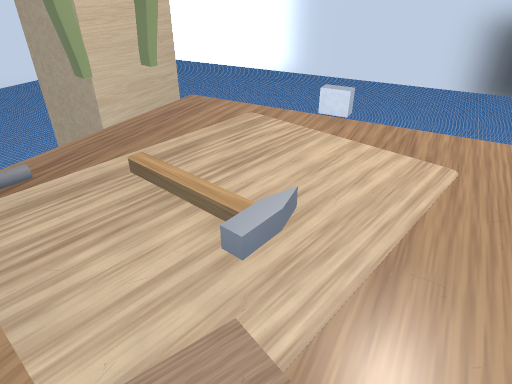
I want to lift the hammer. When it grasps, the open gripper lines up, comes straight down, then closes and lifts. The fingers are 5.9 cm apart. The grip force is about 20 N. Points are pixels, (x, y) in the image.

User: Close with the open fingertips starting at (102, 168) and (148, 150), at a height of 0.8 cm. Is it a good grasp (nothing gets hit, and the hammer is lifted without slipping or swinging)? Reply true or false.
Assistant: false
